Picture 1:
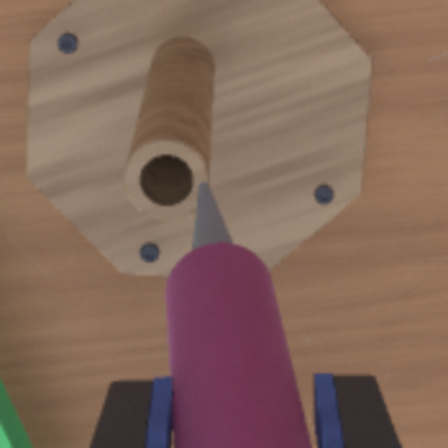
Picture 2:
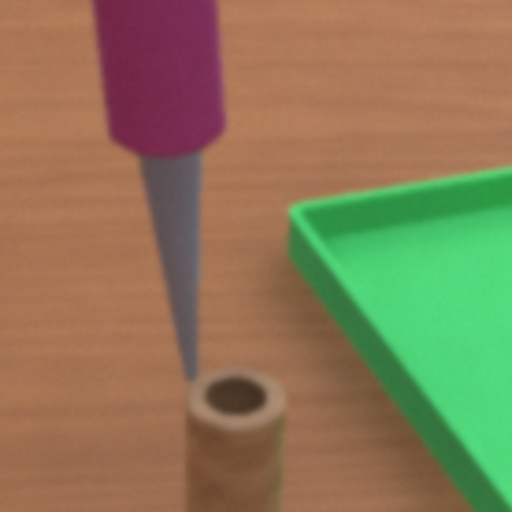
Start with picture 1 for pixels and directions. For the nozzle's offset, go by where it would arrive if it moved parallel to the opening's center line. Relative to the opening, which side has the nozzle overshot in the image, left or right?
Right
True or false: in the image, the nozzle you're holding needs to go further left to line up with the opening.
True
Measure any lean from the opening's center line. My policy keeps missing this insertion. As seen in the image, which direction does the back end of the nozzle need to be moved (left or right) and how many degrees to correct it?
Left, 5 degrees
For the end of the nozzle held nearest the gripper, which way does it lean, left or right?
right
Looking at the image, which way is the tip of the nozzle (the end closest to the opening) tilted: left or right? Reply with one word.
left
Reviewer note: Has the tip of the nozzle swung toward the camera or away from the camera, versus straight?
The tip has swung 2° toward the camera.
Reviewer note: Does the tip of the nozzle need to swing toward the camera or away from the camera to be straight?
The tip needs to swing 2° away from the camera.
